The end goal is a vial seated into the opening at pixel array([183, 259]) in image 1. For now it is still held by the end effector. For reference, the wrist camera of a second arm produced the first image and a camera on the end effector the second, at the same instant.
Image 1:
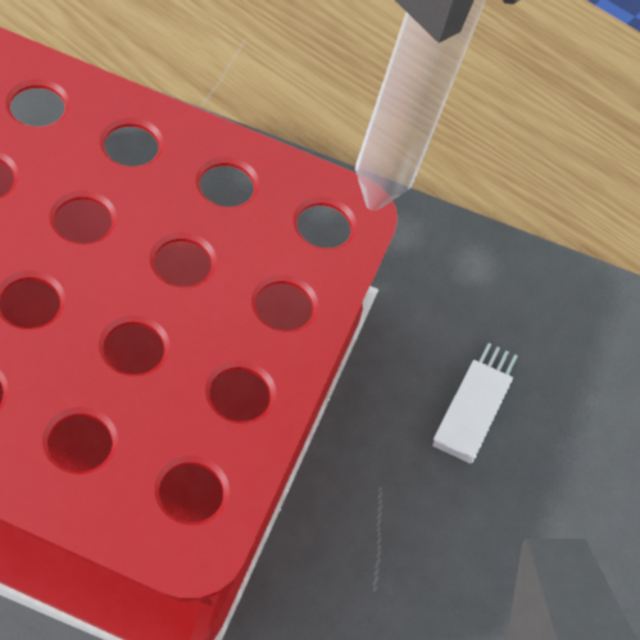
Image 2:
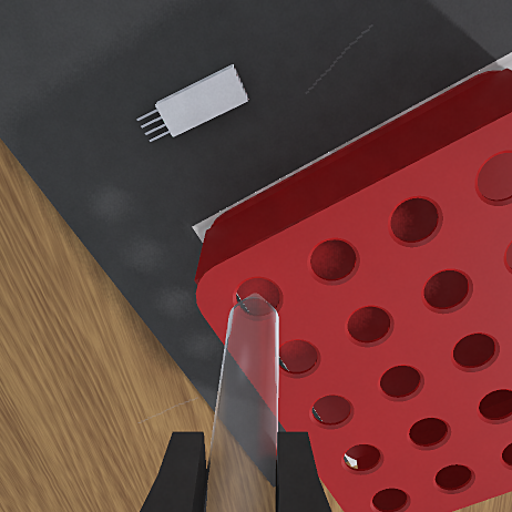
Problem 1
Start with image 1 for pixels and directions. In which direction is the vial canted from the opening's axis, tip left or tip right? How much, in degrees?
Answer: left, 1 degree

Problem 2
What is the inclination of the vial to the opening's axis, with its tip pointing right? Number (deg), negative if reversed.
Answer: -1

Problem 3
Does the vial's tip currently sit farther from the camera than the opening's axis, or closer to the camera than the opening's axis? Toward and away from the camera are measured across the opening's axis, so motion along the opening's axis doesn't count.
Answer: farther

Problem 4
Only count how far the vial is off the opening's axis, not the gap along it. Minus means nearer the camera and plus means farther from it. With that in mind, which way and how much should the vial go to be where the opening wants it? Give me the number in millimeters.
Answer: -12.6 mm

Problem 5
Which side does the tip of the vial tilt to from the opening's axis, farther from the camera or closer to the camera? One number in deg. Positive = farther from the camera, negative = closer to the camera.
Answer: -1

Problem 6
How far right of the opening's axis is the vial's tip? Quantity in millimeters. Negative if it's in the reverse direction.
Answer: 39.3

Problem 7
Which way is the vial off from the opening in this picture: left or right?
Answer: right
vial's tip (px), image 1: [373, 204]
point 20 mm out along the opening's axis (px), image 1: [189, 207]
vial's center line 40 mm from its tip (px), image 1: [418, 79]
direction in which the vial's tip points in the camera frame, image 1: [-0.14, 0.51, 0.85]
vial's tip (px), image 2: [255, 298]
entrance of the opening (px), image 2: [369, 326]
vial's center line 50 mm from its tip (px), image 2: [246, 419]
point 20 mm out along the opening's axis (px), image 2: [378, 363]
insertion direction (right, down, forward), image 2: [0.01, -0.54, 0.84]
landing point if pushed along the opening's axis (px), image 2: [256, 265]
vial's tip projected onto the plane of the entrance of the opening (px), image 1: [355, 255]

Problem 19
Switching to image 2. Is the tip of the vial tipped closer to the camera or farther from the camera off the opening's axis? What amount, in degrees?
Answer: 0 degrees
